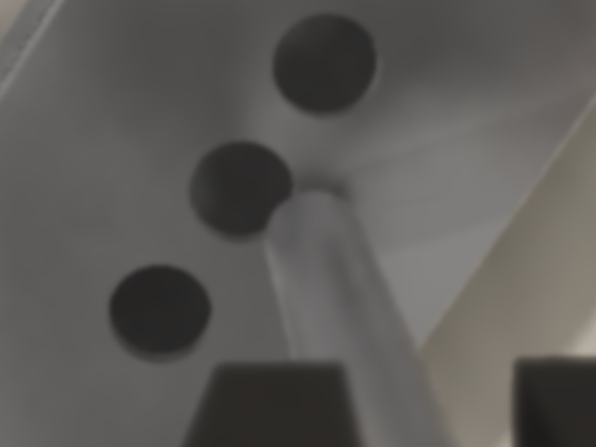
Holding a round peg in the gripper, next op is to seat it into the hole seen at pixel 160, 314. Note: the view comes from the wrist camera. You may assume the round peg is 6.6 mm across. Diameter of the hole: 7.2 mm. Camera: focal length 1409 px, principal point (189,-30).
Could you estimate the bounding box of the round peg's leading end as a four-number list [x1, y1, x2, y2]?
[264, 191, 362, 285]
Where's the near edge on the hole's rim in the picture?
(155,264)
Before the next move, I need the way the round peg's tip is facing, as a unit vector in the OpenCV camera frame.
[-0.04, -0.17, 0.98]
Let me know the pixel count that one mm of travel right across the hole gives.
14.6
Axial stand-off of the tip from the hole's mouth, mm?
1.9 mm
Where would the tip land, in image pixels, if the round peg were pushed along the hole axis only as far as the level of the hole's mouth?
(311,228)
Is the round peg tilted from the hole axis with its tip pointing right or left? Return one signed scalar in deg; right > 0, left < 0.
-2.2
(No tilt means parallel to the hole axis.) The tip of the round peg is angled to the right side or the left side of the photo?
It is angled to the left side.
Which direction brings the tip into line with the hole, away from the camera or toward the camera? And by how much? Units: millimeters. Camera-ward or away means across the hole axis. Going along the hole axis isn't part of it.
5.2 mm away
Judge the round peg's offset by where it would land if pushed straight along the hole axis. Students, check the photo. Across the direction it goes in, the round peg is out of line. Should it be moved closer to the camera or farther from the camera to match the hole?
Farther
